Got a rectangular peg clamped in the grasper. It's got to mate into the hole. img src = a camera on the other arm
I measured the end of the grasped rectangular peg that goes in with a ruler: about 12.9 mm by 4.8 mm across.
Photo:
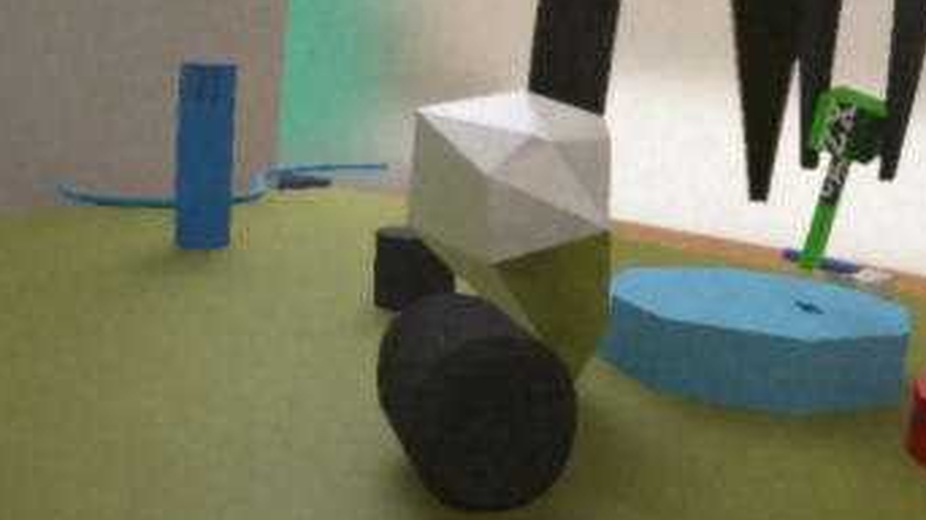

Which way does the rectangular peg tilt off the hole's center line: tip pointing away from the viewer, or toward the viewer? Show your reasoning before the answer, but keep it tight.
If it were straight, the rectangular peg would be seen about 81° from end-on
It's seen about 68° from end-on
Its top leans 81 - 68 = 13° toward the viewer, so its tip points away from the viewer
Answer: Away
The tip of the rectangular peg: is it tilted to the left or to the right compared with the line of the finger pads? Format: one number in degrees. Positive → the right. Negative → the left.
-13
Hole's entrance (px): (808, 307)
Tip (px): (809, 265)
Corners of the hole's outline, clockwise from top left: (791, 301), (811, 303), (826, 314), (806, 312)
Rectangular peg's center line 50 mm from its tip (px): (858, 104)
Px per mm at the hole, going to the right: 3.4
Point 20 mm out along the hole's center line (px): (817, 240)
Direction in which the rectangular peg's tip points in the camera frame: [-0.22, 0.86, 0.46]
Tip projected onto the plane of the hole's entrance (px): (804, 303)
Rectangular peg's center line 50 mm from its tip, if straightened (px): (830, 95)
